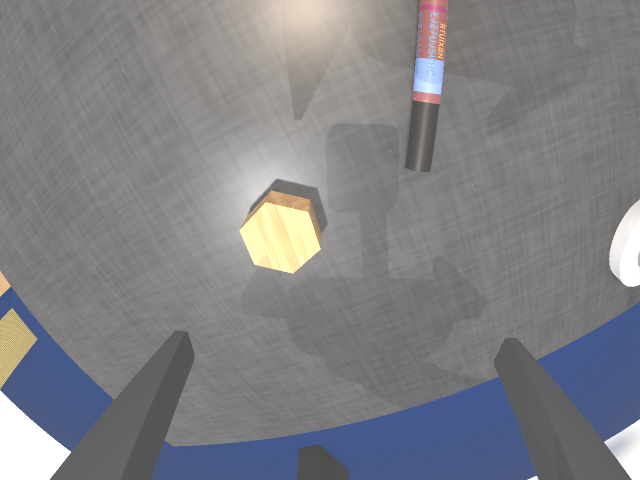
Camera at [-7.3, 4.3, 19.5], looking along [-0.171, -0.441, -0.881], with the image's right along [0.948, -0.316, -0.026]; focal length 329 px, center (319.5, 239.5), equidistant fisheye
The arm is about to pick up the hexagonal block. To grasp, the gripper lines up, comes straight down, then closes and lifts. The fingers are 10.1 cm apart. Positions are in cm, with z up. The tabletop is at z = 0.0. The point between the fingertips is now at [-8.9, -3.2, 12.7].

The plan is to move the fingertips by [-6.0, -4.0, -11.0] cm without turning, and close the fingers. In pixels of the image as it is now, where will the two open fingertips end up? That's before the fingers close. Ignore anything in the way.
[203, 283] and [348, 291]

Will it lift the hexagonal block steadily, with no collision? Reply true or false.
false

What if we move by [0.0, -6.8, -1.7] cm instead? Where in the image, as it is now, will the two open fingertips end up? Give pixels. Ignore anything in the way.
[280, 413] and [480, 407]

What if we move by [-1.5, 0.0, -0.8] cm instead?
[166, 332] and [452, 345]

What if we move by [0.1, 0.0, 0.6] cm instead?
[189, 355] and [509, 360]

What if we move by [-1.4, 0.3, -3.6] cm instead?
[189, 280] and [434, 290]

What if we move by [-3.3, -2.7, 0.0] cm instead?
[165, 398] and [416, 415]

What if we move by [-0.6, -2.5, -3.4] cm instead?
[234, 330] and [458, 335]

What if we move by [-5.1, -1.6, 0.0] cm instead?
[120, 383] and [364, 411]

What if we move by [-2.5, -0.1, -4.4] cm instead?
[180, 283] and [407, 294]
